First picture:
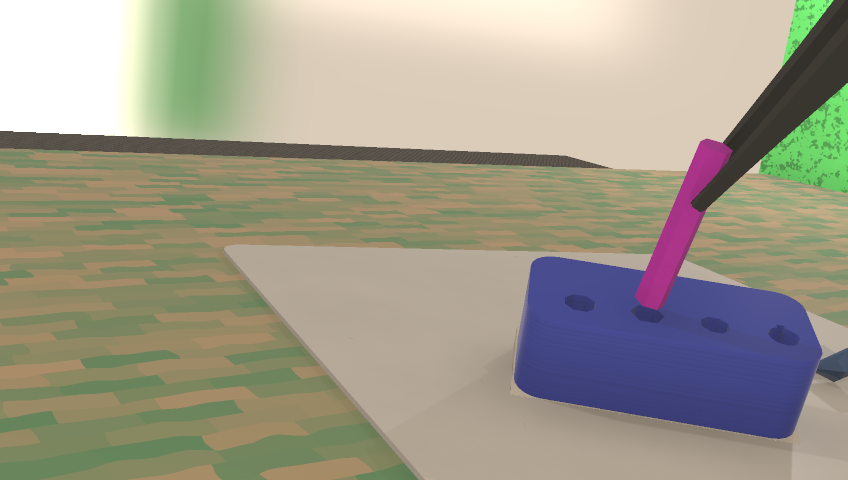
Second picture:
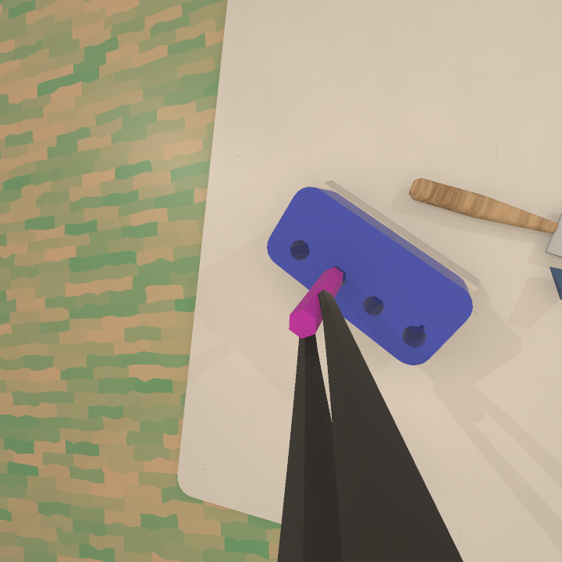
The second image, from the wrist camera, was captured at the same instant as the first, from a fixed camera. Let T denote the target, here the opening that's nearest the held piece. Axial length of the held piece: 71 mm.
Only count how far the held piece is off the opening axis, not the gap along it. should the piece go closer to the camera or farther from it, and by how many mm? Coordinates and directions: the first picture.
closer to the camera, 1.1 mm
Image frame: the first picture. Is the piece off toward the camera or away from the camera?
away from the camera
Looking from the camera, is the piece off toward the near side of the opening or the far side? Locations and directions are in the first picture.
Far side
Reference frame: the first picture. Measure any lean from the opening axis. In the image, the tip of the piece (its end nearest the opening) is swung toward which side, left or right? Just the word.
left
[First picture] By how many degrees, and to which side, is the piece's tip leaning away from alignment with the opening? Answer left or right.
8 degrees, left
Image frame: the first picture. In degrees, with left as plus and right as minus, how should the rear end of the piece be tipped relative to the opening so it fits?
+8°
